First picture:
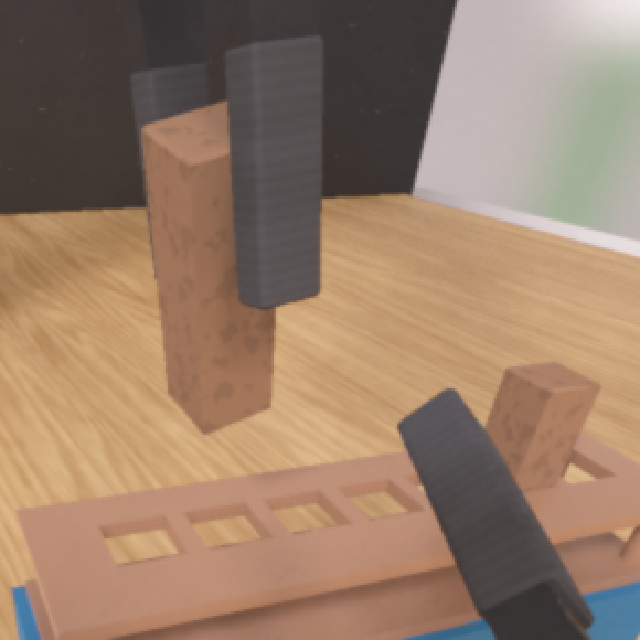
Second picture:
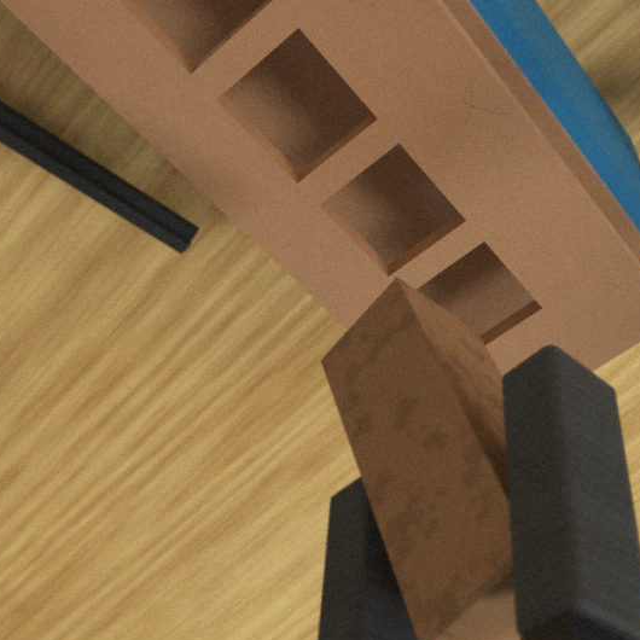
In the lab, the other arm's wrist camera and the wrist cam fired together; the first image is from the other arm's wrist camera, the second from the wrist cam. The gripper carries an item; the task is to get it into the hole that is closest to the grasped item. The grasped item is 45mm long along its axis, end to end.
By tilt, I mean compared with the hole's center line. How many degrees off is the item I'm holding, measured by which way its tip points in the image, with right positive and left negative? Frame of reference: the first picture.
5°
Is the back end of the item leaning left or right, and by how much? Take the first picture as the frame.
Left, 5°
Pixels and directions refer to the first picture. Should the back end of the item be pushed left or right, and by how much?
Right, 5°
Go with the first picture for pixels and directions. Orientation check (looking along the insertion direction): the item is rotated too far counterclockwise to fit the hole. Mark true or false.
True
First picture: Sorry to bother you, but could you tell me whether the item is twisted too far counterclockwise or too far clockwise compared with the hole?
Counterclockwise
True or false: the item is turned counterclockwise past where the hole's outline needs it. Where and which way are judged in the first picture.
True
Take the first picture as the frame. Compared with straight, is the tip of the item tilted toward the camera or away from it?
The tip is tilted 15° away from the camera.
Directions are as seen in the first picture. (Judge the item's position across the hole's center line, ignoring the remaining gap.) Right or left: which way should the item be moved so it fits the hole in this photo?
right
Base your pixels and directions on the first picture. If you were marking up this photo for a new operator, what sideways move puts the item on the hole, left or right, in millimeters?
Right, 4.1 mm
